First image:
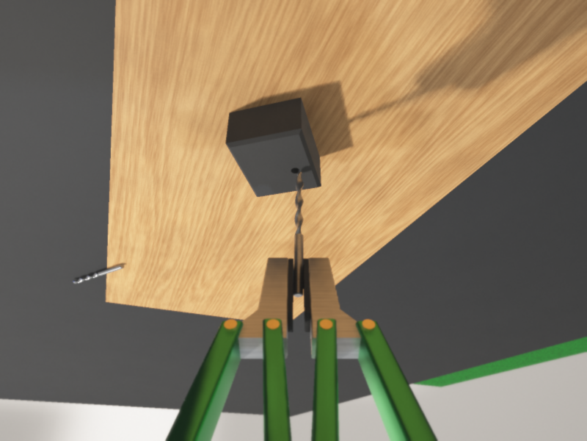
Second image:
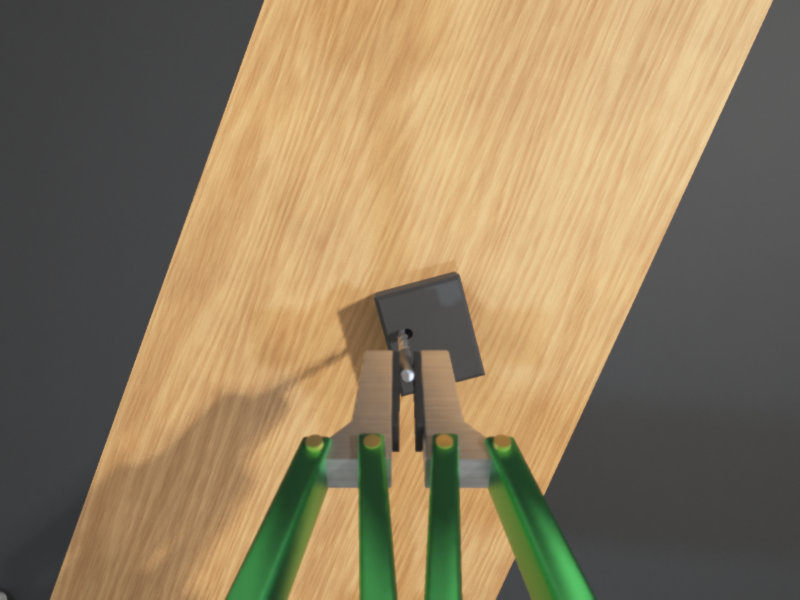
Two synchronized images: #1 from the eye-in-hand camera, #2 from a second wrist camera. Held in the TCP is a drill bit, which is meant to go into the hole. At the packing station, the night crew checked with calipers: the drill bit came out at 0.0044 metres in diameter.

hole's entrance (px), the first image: (295, 170)
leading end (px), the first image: (299, 174)
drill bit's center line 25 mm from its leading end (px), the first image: (299, 213)
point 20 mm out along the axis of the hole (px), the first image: (295, 201)
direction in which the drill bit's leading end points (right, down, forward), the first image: [0.02, -0.83, 0.55]
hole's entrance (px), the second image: (407, 333)
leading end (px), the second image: (402, 333)
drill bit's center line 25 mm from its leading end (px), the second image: (403, 346)
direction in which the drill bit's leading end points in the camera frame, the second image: [-0.02, -0.13, 0.99]
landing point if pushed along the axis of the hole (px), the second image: (402, 333)
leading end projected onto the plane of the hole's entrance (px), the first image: (299, 171)

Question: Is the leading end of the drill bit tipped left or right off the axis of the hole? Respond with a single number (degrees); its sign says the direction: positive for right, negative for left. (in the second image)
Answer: -1

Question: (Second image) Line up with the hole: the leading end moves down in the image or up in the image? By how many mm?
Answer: down, 0.4 mm

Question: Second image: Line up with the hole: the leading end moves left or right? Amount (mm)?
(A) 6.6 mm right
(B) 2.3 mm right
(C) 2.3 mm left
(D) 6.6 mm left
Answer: B

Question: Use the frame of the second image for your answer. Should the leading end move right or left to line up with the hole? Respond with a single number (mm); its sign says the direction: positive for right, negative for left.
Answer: 2.3

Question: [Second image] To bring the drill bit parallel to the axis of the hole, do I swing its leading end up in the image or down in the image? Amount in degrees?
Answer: down, 1 degree
